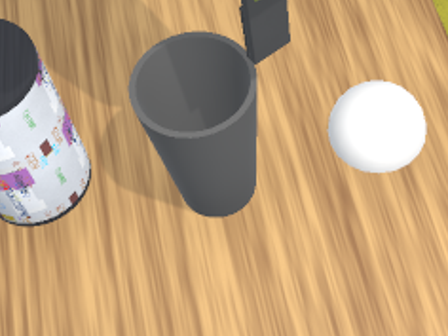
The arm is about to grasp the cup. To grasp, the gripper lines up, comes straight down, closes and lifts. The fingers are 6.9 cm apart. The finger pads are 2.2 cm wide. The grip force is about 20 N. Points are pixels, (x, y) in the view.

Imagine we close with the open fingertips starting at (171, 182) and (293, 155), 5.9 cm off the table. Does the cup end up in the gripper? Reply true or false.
false
